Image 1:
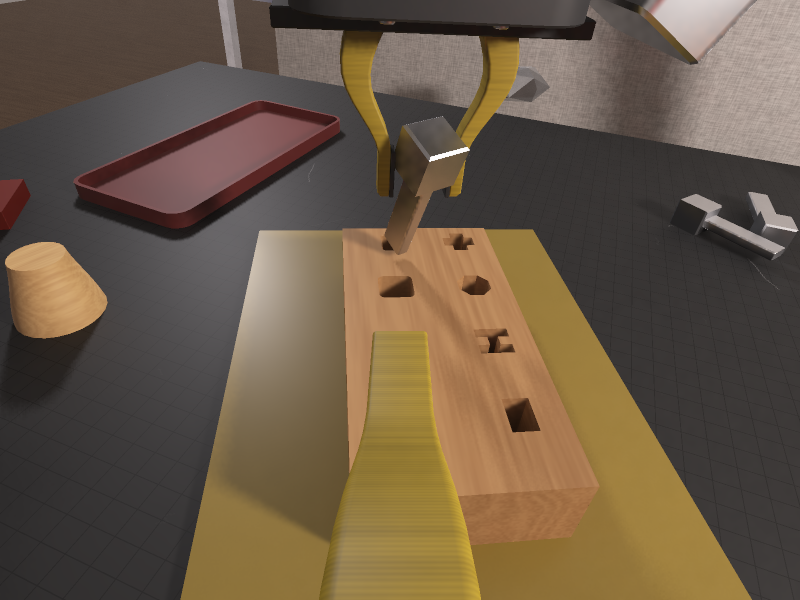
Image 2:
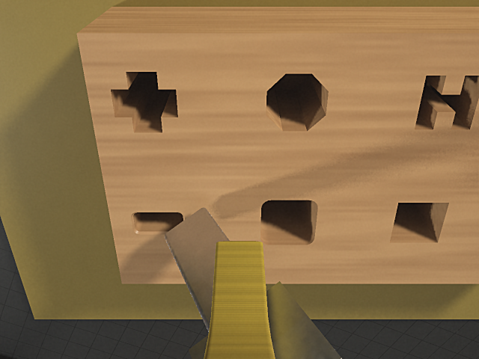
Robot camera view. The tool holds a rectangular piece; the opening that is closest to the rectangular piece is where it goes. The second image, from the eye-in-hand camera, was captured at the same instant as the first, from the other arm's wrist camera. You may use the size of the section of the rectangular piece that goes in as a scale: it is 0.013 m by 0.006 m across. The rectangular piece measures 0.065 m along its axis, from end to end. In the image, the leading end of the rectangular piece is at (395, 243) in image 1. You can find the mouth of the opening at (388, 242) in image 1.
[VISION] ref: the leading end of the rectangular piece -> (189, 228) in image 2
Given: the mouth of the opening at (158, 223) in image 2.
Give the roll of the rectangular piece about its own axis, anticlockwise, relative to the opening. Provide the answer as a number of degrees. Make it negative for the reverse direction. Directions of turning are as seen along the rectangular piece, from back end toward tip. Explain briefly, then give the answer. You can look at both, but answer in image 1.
Across its tip, its midline runs from (388, 232) to (402, 253)
Matched to the opening, that would run from (394, 232) to (396, 254)
So it's rolled about 28° anticlockwise
So: +28
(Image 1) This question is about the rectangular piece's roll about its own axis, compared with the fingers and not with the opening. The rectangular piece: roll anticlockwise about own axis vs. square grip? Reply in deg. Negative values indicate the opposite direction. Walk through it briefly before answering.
Across its tip, its midline runs from (388, 232) to (402, 253)
Square in the fingers, that would run from (394, 232) to (396, 254)
So it's rolled about 27° anticlockwise
So: +27
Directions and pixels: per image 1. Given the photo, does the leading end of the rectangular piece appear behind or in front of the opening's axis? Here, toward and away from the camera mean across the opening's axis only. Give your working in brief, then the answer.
Image 1: tip at (395, 243), opening at (388, 242)
Image 2: tip at (189, 228), opening at (158, 223)
Let g be the gap along the axis, d the offset away from image 1's camera, and s the offset to the right in image 1
s ≈ 3.2 mm
In image 1 it looks -0.4 mm out along the axis: 0.84 g + 0.54 d = -0.4
In image 2 it looks 8.0 mm across the axis (right is positive): -0.99 d - 0.17 s = 8.0
Solving: g = 5.1 mm, d = -8.6 mm
So: in front
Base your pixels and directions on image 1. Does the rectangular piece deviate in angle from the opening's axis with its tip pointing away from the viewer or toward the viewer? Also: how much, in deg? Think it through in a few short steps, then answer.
If it were straight, the rectangular piece would be seen about 58° from end-on
It's seen about 39° from end-on
Its back end leans 58 - 39 = 19° toward the viewer, so its tip points away from the viewer
So: away, 19 deg
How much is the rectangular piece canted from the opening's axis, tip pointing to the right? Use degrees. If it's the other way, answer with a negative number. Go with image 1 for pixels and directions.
-11
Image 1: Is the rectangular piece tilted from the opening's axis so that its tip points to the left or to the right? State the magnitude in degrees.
left, 11 deg
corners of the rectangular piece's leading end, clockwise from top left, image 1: (383, 234), (394, 230), (408, 251), (397, 255)
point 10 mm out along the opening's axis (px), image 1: (389, 224)
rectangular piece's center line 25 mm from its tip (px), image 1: (409, 208)
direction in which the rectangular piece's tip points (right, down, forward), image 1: [-0.23, 0.49, 0.84]
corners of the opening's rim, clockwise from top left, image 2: (132, 213), (182, 213), (184, 232), (135, 232)
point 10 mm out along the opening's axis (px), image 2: (152, 246)
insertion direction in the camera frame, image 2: [0.00, -0.51, 0.86]
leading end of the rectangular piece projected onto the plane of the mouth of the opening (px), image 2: (191, 216)
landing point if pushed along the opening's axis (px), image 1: (395, 252)
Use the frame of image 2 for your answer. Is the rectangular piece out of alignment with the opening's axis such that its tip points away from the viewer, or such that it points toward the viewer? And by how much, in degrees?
away, 14 deg
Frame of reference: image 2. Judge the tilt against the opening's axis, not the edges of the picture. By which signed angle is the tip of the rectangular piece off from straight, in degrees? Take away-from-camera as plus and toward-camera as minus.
+14°
